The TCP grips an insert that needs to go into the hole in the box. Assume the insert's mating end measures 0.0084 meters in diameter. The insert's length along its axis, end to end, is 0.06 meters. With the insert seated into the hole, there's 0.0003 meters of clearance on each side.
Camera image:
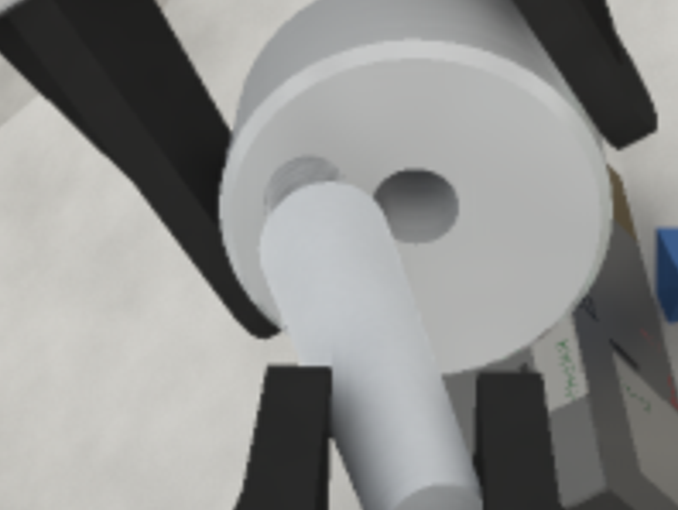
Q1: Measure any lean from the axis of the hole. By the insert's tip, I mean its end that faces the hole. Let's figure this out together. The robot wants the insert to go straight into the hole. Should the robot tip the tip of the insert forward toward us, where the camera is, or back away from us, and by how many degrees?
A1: Forward toward us, 13.6 degrees.

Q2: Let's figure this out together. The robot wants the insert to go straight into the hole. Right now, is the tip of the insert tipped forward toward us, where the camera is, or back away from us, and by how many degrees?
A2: Back away from us, 13.6 degrees.

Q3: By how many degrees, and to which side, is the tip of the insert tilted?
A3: 11.7° to the left

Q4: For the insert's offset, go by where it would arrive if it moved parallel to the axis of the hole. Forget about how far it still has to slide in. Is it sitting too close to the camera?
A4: Yes

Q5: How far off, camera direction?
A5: 3.8 mm too close to the camera.

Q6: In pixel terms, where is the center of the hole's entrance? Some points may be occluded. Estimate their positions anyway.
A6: (415, 206)

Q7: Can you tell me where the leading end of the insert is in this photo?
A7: (305, 195)

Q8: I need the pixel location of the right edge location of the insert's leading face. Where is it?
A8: (344, 195)

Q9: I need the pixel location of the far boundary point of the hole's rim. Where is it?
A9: (412, 243)

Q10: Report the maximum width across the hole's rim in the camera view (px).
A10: 87 px

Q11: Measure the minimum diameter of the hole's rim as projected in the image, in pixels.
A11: 74 px

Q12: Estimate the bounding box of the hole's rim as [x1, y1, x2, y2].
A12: [372, 169, 458, 243]

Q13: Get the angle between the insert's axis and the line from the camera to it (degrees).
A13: 22.8°

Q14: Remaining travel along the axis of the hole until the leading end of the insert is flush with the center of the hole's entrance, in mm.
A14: 4.9 mm

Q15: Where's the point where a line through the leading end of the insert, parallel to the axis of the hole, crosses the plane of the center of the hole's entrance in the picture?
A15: (309, 167)

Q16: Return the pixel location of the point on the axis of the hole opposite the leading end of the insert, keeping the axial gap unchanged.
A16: (414, 235)

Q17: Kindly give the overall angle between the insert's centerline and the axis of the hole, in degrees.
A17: 17.9°
